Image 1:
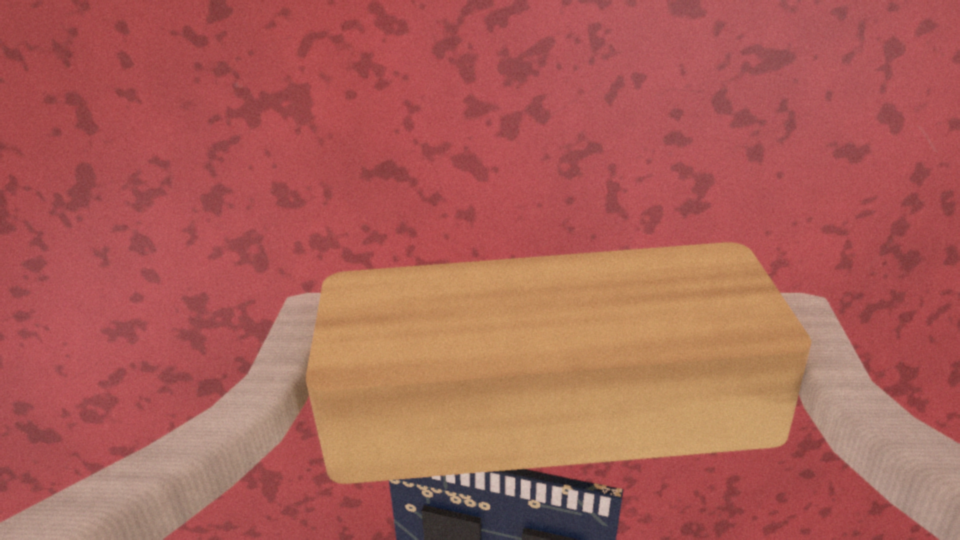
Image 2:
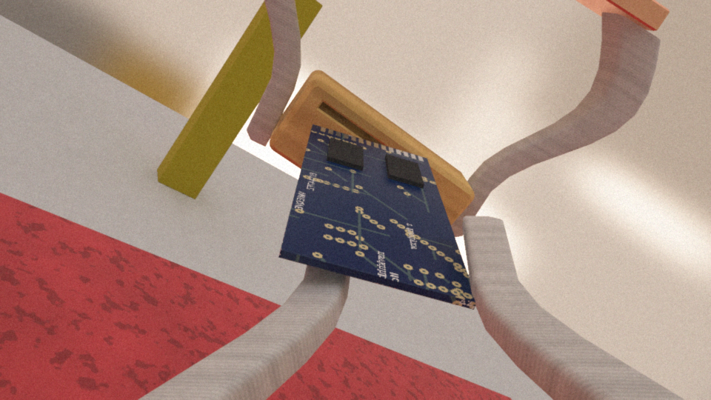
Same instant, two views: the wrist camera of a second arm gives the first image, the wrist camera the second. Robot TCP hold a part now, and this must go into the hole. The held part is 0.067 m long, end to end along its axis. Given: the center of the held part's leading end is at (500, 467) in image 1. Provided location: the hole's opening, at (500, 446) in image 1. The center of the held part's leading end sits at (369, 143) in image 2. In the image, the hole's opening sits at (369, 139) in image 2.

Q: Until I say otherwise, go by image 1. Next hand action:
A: Twist the part 19 degrees clockwise, as seen from its rear end. Then slide it straight in.

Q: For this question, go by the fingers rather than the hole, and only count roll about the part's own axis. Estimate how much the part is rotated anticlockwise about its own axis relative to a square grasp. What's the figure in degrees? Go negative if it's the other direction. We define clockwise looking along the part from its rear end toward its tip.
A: -20
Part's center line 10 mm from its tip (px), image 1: (500, 516)
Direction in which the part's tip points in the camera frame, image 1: [-0.01, -0.81, -0.58]
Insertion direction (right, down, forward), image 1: [-0.05, -0.83, -0.56]
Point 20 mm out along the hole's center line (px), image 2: (374, 164)
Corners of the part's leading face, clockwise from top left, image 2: (312, 123), (427, 158), (424, 163), (310, 129)
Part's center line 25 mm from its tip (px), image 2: (372, 179)
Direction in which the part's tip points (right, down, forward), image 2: [0.00, -0.40, 0.92]
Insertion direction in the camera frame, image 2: [-0.04, -0.39, 0.92]
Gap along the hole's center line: 4 mm
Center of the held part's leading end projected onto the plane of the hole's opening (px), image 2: (368, 139)
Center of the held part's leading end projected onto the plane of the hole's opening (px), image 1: (499, 446)
